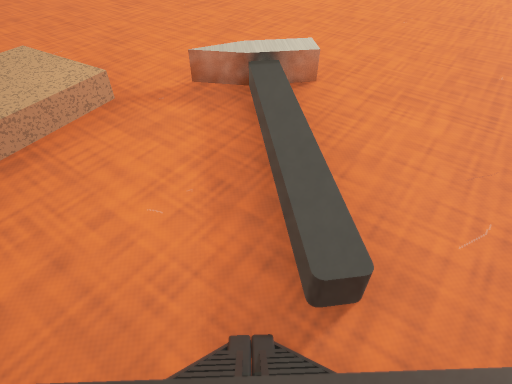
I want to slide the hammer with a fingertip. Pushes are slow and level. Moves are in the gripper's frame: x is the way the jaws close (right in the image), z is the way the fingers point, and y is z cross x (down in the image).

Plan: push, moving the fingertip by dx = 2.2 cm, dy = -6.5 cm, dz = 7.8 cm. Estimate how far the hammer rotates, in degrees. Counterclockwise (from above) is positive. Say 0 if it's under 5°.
12

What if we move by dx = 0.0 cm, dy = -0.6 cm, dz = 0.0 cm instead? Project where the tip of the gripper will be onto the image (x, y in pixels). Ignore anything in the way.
(250, 325)
